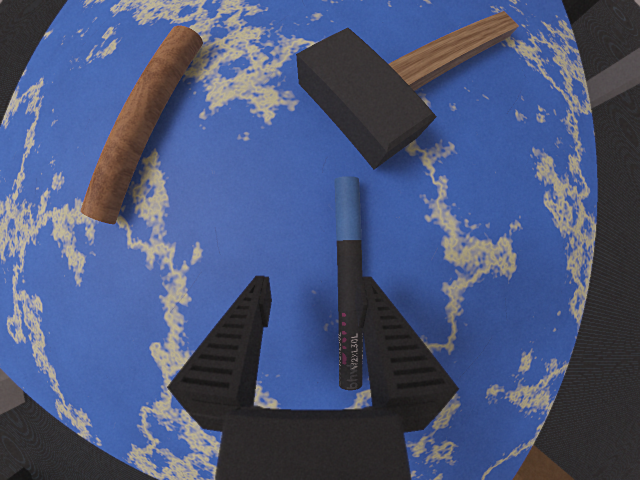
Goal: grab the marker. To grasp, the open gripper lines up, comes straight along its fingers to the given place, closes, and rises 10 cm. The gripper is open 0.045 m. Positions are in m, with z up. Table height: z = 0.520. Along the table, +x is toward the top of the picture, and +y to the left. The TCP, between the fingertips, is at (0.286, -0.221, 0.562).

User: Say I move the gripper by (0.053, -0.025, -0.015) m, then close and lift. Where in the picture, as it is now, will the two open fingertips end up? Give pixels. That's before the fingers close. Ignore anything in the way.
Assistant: (318, 194) and (393, 196)

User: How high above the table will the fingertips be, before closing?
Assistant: 0.026 m

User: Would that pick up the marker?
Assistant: No.
